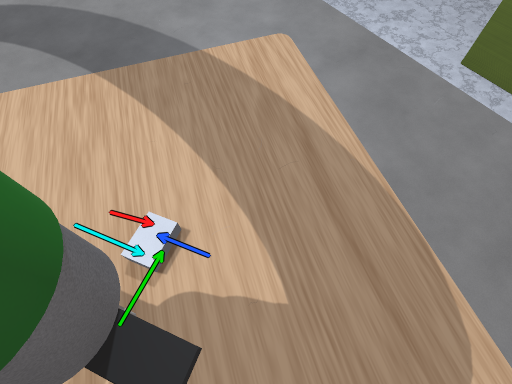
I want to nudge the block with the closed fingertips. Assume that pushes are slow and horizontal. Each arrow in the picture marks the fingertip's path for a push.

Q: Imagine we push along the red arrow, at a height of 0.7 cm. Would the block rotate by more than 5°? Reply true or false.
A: true

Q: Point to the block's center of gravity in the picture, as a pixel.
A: (152, 241)
